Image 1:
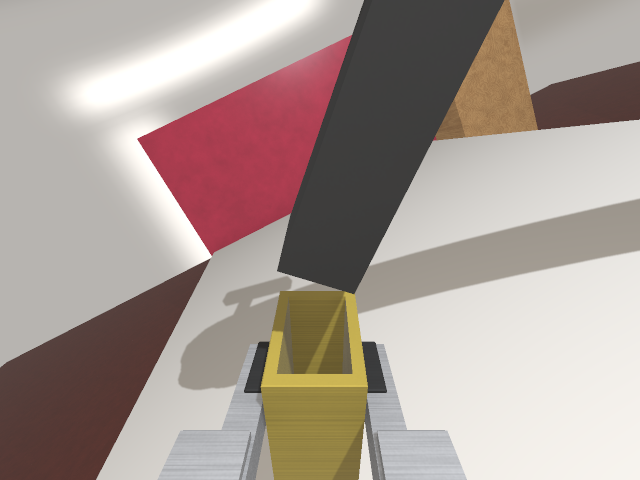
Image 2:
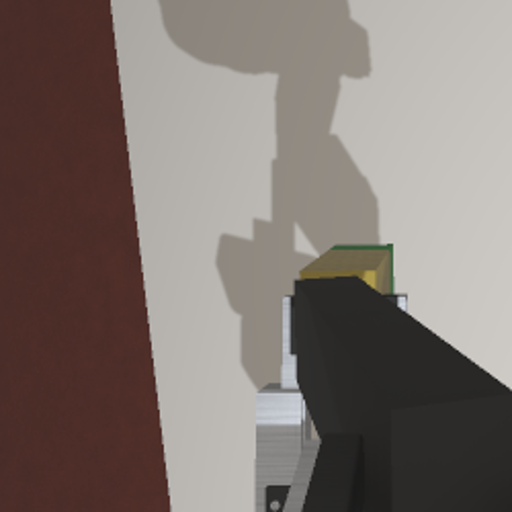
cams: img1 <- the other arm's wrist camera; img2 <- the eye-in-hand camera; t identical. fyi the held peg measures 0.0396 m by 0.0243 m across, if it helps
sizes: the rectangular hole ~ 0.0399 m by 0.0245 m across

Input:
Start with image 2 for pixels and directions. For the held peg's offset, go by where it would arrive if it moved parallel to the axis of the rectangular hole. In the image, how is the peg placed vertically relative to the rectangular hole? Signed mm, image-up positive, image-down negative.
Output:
+7.1 mm

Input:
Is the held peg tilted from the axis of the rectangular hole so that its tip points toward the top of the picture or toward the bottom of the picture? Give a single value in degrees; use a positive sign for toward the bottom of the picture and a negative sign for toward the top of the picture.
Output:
0

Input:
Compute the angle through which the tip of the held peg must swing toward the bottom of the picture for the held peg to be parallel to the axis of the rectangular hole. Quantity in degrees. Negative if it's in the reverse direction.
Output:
0

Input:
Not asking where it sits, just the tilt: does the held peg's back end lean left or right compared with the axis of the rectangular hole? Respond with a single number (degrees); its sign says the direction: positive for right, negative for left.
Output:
20

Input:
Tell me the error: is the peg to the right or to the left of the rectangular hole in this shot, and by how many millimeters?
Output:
To the right, 0.7 millimeters

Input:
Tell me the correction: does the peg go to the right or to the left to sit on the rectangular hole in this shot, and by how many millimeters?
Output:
To the left, 0.7 millimeters
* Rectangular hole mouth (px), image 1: (316, 329)
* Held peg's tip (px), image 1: (317, 250)
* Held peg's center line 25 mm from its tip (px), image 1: (344, 185)
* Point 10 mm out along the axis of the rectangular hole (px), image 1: (315, 309)
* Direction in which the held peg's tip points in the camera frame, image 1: [-0.34, 0.83, 0.44]
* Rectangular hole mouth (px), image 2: (338, 325)
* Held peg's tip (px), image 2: (326, 327)
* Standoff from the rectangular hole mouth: 30.6 mm
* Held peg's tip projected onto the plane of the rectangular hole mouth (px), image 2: (339, 310)
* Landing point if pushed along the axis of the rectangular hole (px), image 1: (318, 316)

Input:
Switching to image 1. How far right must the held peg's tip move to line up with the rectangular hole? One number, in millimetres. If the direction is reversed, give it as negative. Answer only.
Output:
-0.9

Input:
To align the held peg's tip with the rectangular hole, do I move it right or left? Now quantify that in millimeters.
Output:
0.9 mm left
